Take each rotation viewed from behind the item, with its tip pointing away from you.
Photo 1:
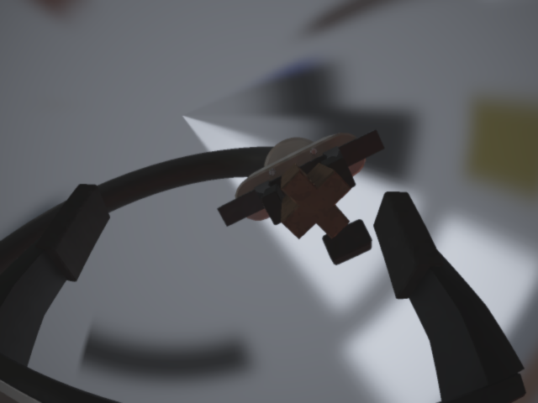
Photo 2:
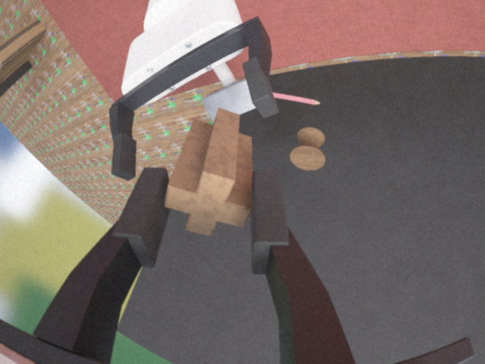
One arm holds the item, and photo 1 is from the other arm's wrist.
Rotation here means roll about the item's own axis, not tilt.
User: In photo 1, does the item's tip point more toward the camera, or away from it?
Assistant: Toward
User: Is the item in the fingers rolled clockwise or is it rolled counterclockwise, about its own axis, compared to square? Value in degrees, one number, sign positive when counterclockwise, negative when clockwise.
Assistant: -19
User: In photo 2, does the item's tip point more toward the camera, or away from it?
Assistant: Away
